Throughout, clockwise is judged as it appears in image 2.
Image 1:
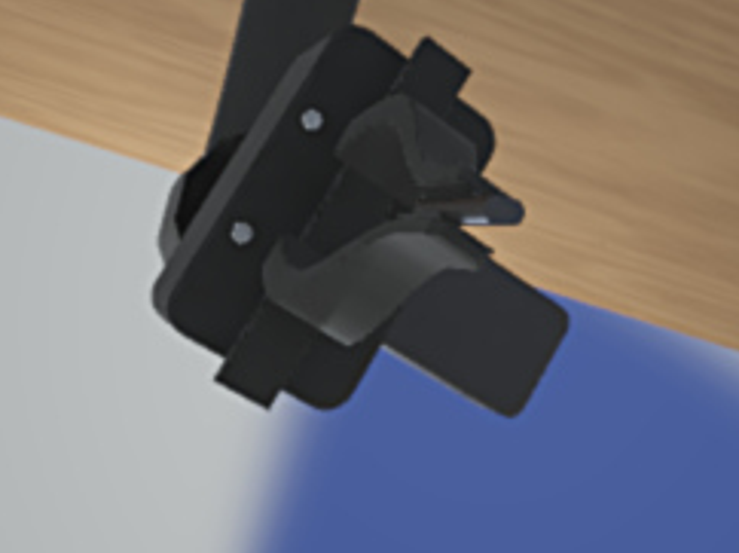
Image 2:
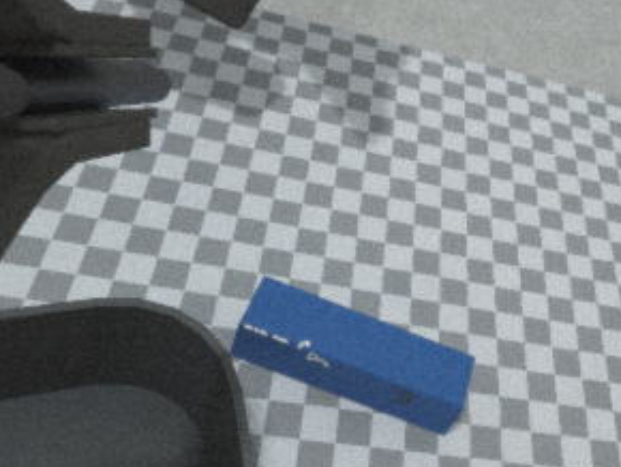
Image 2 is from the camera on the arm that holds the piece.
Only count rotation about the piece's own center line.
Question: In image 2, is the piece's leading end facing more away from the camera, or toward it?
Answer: away

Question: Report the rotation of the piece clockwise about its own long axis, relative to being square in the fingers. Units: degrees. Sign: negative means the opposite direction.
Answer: +27
